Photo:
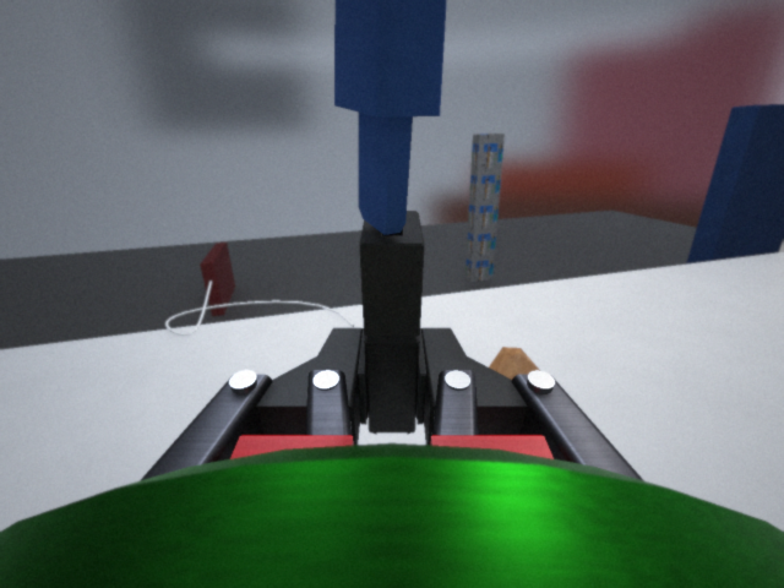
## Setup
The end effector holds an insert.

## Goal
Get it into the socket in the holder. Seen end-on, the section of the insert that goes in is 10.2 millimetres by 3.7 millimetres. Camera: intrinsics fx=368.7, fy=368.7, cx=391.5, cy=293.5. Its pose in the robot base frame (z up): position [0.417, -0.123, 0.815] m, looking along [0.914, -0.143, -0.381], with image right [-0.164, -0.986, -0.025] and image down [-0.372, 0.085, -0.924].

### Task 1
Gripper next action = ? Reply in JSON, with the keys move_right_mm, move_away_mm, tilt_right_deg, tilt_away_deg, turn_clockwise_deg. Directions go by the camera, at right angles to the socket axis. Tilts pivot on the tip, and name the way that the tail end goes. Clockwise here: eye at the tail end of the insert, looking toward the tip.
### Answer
{"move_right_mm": 2.0, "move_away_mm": 3.9, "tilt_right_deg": -3, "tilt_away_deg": 0, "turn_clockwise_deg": 30}
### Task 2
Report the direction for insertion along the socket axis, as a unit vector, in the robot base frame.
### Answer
[0.15, 0.00, -0.99]
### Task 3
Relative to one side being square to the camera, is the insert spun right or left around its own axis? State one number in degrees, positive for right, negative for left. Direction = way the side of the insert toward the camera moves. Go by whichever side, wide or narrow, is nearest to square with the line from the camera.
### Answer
29
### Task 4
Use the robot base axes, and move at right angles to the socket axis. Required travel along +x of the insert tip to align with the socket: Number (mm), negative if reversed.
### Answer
3.5
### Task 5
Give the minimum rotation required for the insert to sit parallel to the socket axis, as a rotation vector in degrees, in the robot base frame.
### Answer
[-2, 1, 0]
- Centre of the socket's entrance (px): [392, 225]
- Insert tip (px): [380, 225]
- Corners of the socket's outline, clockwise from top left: [382, 215], [401, 215], [403, 236], [380, 236]
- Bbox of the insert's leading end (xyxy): [362, 216, 400, 235]
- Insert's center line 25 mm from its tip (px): [385, 52]
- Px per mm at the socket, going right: 5.4
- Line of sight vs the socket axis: 70 degrees
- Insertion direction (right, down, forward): [0.00, 0.86, 0.51]
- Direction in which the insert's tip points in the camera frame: [-0.04, 0.85, 0.52]
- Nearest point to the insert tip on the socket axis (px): [392, 217]
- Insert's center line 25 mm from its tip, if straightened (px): [377, 52]
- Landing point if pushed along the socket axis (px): [380, 233]
